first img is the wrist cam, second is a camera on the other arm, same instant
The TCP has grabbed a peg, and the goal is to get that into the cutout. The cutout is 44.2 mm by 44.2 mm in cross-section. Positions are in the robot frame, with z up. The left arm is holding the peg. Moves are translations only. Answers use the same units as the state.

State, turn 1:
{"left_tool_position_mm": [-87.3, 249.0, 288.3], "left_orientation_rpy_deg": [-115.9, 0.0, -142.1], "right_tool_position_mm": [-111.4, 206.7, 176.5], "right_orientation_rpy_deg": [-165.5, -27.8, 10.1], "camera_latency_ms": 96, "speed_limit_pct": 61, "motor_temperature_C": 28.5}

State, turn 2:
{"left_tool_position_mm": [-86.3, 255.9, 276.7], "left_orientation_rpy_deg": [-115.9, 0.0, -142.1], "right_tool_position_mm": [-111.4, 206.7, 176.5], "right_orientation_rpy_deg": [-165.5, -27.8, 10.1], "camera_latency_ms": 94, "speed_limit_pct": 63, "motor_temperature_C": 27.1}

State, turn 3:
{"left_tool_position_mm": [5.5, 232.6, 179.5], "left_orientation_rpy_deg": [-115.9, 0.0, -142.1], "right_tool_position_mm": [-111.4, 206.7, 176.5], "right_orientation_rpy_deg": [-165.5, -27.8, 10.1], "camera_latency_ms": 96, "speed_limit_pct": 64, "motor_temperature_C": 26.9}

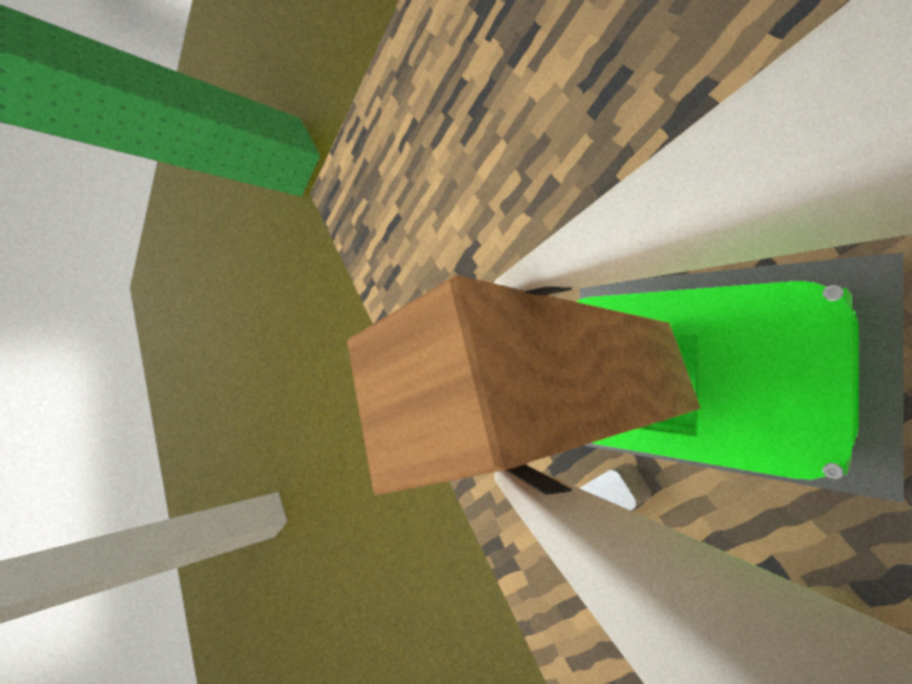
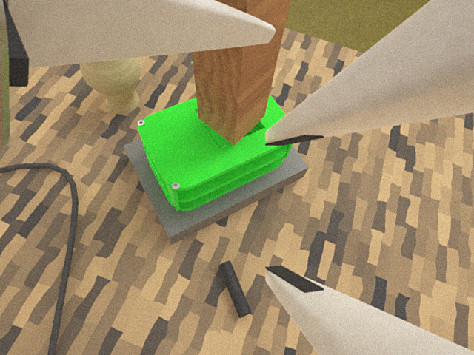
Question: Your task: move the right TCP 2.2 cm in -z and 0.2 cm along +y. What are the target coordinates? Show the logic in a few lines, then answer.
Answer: Now at [-111.4, 206.7, 176.5]
Move by [0.0, 2.0, -22.0]
x: -111.4 + 0.0 = -111.4
y: 206.7 + 2.0 = 208.7
z: 176.5 - 22.0 = 154.5
So: [-111.4, 208.7, 154.5]
